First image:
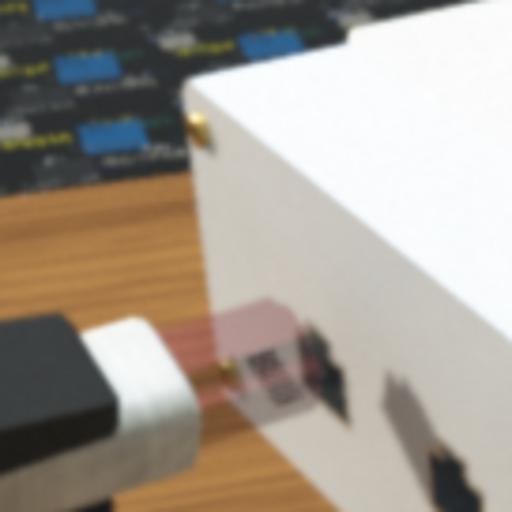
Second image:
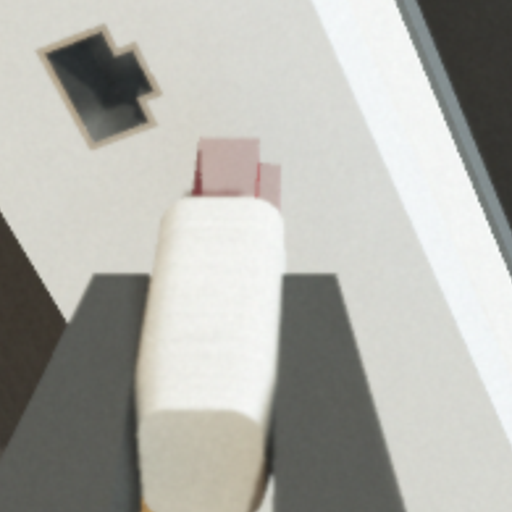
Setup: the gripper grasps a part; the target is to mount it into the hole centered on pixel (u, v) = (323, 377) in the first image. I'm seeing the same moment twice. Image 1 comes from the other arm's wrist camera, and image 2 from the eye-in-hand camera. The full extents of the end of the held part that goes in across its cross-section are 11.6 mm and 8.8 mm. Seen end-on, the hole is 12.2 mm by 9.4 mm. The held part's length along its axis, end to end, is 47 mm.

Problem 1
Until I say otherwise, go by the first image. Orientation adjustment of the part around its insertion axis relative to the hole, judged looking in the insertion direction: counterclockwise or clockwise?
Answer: counterclockwise
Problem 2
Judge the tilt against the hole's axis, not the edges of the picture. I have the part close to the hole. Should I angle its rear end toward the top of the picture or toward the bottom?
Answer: Top
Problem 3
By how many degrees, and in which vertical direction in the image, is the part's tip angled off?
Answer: 2° up
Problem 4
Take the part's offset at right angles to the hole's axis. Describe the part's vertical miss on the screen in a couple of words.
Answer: Too far up
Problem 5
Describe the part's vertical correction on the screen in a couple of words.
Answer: Move it down
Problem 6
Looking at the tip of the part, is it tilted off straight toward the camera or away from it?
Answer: Away
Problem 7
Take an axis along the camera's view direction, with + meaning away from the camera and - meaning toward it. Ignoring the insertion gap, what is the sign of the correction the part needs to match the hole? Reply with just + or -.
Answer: +
